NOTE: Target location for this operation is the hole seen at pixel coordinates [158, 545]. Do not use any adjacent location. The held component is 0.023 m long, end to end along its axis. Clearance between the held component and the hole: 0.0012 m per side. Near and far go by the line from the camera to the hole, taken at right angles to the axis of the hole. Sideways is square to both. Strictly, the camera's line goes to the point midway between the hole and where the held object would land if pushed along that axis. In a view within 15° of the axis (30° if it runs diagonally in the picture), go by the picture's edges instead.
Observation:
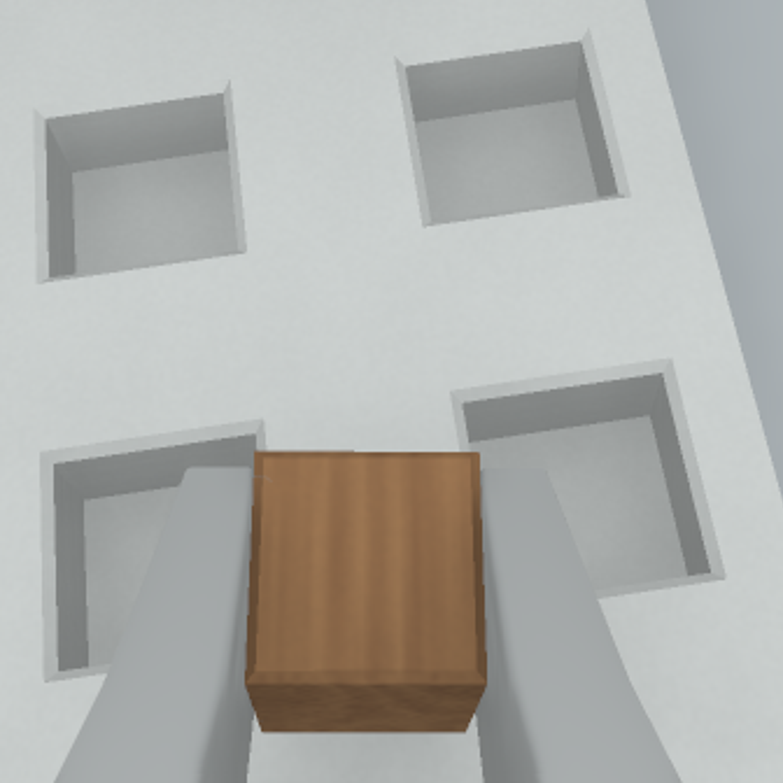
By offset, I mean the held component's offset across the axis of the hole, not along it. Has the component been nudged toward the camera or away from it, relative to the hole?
Toward it

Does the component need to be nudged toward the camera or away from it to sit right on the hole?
Away from it

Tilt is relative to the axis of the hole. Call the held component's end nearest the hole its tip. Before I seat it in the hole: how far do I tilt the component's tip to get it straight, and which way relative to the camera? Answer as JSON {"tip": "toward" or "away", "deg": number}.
{"tip": "toward", "deg": 2.4}

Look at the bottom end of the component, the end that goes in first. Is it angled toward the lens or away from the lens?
away

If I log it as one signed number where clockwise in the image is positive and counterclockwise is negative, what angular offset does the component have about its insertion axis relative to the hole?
7.5°

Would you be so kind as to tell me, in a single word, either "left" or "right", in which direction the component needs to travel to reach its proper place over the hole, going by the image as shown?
left

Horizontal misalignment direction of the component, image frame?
right

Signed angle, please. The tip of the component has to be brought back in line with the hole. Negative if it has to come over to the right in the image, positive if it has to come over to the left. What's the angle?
-4.0°

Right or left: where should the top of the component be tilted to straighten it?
left
